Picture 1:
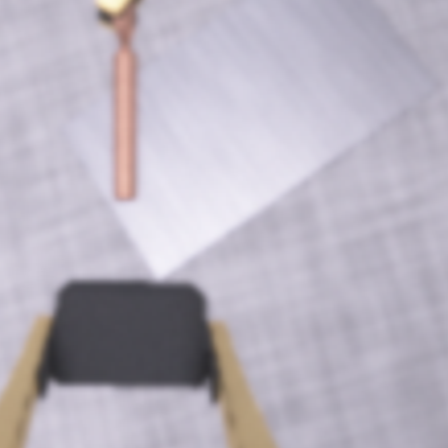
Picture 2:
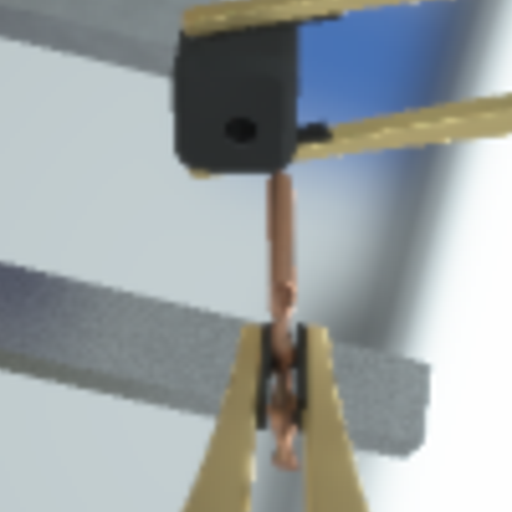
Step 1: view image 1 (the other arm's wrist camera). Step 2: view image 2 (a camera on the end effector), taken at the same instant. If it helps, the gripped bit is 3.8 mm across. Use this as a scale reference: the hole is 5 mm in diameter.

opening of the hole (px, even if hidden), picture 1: (122, 283)
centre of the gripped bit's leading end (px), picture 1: (126, 200)
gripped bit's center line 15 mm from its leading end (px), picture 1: (125, 103)
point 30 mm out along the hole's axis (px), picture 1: (128, 97)
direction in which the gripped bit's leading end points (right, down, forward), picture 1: [0.01, 1.00, 0.00]
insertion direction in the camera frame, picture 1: [-0.03, 1.00, -0.05]
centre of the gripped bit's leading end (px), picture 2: (279, 180)
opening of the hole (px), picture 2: (240, 131)
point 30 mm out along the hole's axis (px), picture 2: (227, 261)
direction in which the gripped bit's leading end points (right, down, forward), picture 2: [-0.03, -0.76, 0.65]
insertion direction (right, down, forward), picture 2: [0.02, -0.74, 0.67]
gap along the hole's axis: 12.0 mm
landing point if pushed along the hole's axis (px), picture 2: (282, 132)
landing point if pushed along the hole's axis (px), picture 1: (123, 279)

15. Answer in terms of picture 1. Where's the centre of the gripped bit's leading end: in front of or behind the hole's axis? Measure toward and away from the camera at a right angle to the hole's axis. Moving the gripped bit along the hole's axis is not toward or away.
in front

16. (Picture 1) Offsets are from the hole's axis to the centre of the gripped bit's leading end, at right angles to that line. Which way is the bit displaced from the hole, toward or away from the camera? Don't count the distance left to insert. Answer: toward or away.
toward

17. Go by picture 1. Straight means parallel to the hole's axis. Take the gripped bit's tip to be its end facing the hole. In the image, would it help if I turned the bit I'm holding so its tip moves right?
No

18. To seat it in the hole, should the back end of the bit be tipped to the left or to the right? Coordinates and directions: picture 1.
right

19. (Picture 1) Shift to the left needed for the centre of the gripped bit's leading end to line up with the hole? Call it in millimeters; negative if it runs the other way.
+0.1

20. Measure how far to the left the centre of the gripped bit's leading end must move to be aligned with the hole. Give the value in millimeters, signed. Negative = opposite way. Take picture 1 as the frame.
+0.1

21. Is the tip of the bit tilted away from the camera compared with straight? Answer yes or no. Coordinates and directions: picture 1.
yes

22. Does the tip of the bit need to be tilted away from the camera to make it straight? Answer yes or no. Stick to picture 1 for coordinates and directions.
no
